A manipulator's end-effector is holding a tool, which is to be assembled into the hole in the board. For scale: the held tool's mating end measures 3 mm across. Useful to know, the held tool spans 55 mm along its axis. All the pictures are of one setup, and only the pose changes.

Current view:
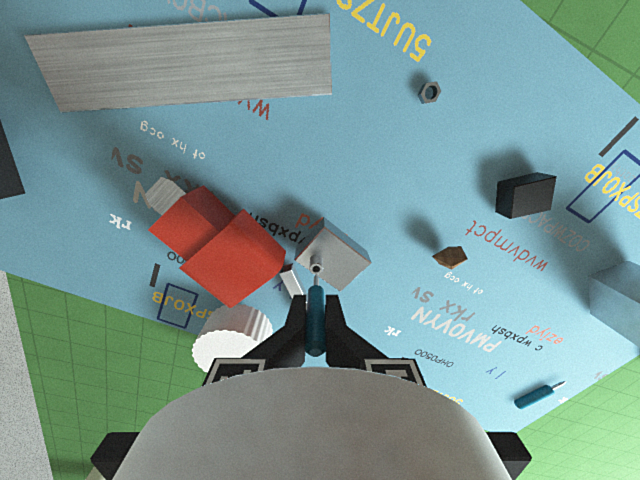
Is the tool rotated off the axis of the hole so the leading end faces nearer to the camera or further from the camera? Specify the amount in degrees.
0°
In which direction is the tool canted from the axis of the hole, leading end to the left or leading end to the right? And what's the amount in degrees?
0°
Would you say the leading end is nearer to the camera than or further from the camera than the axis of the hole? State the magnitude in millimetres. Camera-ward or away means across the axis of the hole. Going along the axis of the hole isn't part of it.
0.0 mm
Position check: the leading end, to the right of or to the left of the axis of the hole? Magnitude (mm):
0.0 mm
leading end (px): (316, 273)
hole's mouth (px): (316, 269)
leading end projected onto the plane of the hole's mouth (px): (316, 269)
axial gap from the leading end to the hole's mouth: 5.3 mm

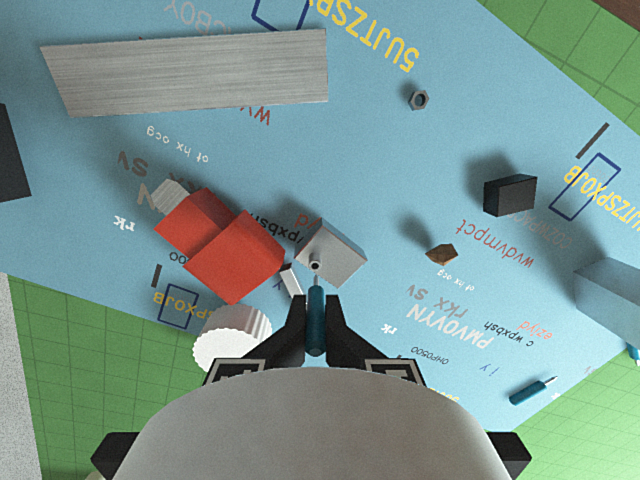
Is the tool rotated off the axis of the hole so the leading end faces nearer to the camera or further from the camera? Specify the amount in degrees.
2° nearer
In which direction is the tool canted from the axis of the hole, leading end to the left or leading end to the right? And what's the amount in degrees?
1° right
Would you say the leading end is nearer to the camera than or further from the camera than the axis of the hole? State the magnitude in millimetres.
1.4 mm nearer
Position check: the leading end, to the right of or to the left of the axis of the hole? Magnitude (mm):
0.6 mm right
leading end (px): (316, 273)
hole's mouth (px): (315, 266)
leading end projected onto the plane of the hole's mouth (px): (315, 264)
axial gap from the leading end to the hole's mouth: 11.8 mm
